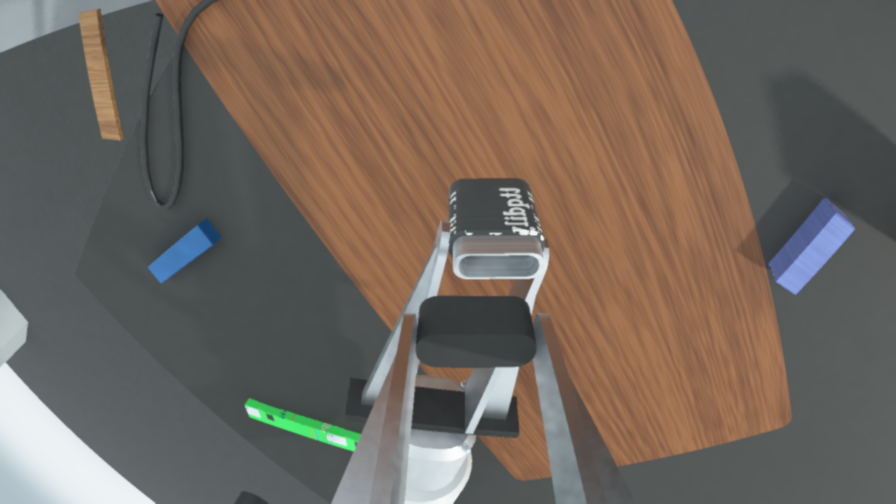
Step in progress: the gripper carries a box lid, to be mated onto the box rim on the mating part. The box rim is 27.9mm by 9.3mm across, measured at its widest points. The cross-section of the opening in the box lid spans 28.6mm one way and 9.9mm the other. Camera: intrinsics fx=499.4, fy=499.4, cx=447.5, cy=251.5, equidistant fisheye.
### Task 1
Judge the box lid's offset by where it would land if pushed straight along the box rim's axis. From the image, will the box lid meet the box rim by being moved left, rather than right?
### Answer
No

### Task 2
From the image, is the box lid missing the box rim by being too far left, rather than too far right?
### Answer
Yes

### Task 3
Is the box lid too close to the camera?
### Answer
No.

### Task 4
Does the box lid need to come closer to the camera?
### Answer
Yes.
